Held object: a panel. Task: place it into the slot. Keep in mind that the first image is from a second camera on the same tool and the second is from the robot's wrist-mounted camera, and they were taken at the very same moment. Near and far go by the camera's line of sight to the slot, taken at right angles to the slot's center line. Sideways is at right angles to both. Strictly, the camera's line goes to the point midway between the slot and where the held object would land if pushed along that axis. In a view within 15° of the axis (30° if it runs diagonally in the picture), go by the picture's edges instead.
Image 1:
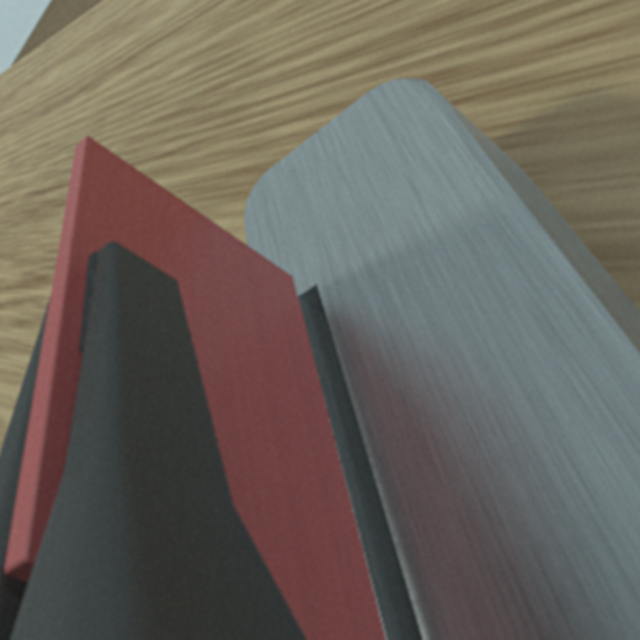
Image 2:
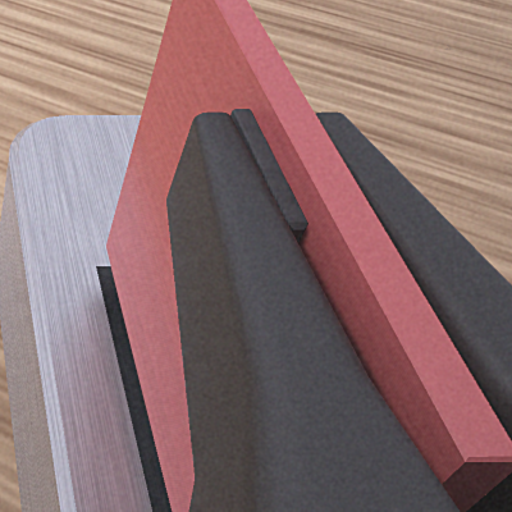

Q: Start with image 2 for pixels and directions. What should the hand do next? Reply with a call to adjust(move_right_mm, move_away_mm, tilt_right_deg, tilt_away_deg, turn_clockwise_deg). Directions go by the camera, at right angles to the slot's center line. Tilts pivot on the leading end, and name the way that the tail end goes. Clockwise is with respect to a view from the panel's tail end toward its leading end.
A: adjust(0.4, 0.1, 0, 0, 0)
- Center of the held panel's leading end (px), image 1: (325, 438)
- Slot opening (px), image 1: (352, 452)
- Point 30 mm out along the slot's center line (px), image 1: (212, 370)
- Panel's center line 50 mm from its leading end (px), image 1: (62, 284)
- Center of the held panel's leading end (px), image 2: (162, 423)
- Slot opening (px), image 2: (156, 446)
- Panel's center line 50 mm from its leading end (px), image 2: (297, 125)
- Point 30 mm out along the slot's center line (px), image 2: (219, 311)
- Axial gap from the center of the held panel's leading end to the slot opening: 5.7 mm
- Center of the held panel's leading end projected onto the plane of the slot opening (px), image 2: (152, 445)
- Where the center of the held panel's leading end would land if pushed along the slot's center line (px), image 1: (350, 452)
